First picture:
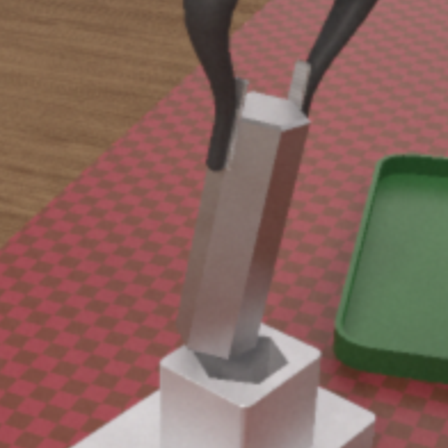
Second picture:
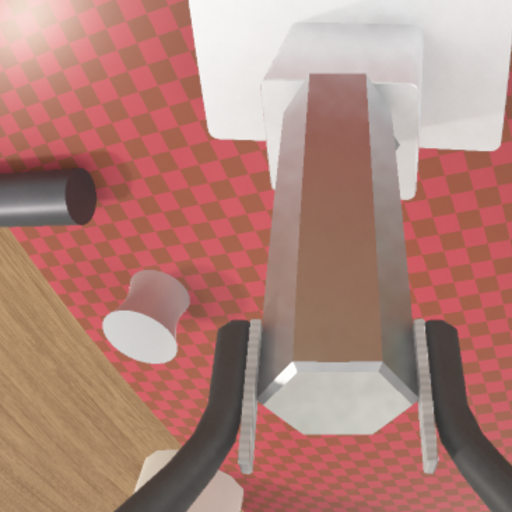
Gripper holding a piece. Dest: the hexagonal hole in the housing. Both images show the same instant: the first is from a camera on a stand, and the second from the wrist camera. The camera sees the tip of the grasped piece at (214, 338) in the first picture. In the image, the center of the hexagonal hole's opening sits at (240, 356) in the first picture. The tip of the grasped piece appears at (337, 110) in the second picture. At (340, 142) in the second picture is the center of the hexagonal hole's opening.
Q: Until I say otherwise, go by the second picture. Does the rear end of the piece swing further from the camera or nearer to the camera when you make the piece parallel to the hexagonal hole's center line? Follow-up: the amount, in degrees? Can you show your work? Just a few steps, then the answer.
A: Tip at (337, 110)
50 mm back along its center line: (337, 249)
If it were straight, that would be at (303, 231)
The difference has a component of 10.5 px further from the camera
At about 3.56 px/mm, that's 10.5 / 3.56 = 2.9 mm
Its rear end leans asin(2.9 / 50) = 3° that way, so its tip points nearer to the camera
Answer: 3° nearer
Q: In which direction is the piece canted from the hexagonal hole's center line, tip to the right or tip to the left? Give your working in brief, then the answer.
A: Tip at (337, 110)
50 mm back along its center line: (337, 249)
If it were straight, that would be at (303, 231)
The difference has a component of 37.1 px to the right
At about 4.83 px/mm, that's 37.1 / 4.83 = 7.7 mm
Its rear end leans asin(7.7 / 50) = 9° that way, so its tip points to the left
Answer: Left
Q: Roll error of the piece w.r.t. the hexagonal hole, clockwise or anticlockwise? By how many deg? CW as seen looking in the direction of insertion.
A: 3° clockwise
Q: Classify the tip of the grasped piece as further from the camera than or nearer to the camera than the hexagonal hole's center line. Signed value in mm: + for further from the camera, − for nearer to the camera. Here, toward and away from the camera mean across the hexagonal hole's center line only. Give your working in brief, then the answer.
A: The second picture: tip at (337, 110), hexagonal hole at (340, 142)
The first picture: tip at (214, 338), hexagonal hole at (240, 356)
Let g be the gap along the axis, d the offset away from the second picture's camera, and s the offset to the right in the second picture
s ≈ -3.0 mm
In the second picture it looks -8.1 mm out along the axis: 0.55 g + 0.83 d + 0.01 s = -8.1
In the first picture it looks 5.9 mm out along the axis: 0.81 g - 0.46 d + 0.36 s = 5.9
Solving: g = 2.2 mm, d = -11.2 mm
Answer: -11.2
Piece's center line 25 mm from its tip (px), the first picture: (228, 277)
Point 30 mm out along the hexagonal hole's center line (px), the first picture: (243, 283)
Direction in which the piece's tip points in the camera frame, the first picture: [-0.11, 0.85, 0.52]
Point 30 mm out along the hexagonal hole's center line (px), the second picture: (323, 209)
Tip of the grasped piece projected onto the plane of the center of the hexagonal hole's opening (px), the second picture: (338, 106)
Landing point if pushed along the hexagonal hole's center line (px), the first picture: (214, 344)
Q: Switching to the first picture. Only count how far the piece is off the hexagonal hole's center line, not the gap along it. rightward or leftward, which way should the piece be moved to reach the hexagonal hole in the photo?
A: rightward
